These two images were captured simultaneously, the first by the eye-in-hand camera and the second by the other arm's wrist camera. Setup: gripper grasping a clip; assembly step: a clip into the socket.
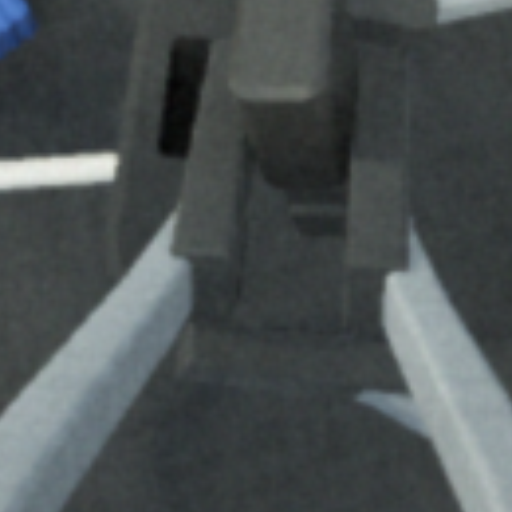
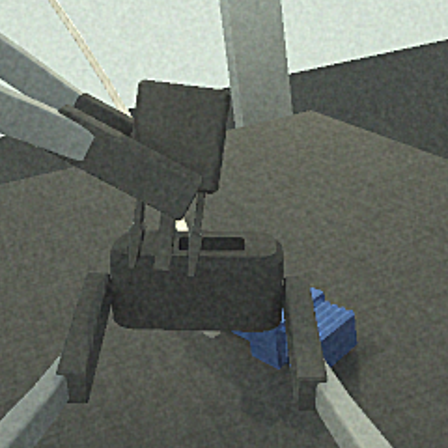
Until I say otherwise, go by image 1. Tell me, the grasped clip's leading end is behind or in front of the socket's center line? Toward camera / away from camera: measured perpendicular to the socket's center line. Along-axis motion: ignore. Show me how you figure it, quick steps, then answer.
Image 1: tip at [332, 180], socket at [193, 96]
Image 2: tip at [162, 267], socket at [211, 243]
Let g be the gap along the axis, d the offset away from image 1's camera, and s the offset to the right in image 1
s ≈ 20.0 mm
In image 1 it looks -12.0 mm out along the axis: 0.35 g + 0.93 d - 0.14 s = -12.0
In image 2 it looks -5.5 mm out along the axis: 0.9 g - 0.01 d - 0.44 s = -5.5
Solving: g = 3.5 mm, d = -11.2 mm
Answer: In front
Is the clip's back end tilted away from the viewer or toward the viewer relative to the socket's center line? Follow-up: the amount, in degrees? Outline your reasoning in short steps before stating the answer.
Tip at [332, 180]
30 mm back along its center line: [299, 67]
If it were straight, that would be at [350, 100]
The difference has a component of 31.7 px away from the viewer
At about 8.23 px/mm, that's 31.7 / 8.23 = 3.9 mm
Its back end leans asin(3.9 / 30) = 7° that way, so its tip points toward the viewer
Answer: 7° away
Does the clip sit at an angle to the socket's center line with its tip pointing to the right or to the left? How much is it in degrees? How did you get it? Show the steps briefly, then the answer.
Tip at [332, 180]
30 mm back along its center line: [299, 67]
If it were straight, that would be at [350, 100]
The difference has a component of 52.3 px to the left
At about 8.49 px/mm, that's 52.3 / 8.49 = 6.2 mm
Its back end leans asin(6.2 / 30) = 12° that way, so its tip points to the right
Answer: 12° right
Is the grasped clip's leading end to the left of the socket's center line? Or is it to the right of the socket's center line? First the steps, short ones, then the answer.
Tip at [332, 180], socket at [193, 96]
Gap along the axis ≈ 3.6 mm
Pushed straight in, it lands at [330, 188]
Its miss has a component of 143.6 px to the right
Scale that way ≈ 7.16 px/mm
Offset = 143.6 / 7.16 = 20.1 mm
Answer: Right
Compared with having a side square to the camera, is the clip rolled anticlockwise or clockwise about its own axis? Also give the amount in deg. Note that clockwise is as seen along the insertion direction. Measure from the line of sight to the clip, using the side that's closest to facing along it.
19° clockwise
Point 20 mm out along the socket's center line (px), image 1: [191, 41]
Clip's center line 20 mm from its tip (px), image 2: [173, 183]
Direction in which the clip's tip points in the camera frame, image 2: [-0.13, 0.99, 0.07]
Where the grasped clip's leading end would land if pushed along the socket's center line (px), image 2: [162, 281]
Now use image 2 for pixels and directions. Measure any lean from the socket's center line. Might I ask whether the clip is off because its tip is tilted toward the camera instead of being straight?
Yes
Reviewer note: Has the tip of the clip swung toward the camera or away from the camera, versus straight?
The tip has swung 12° toward the camera.
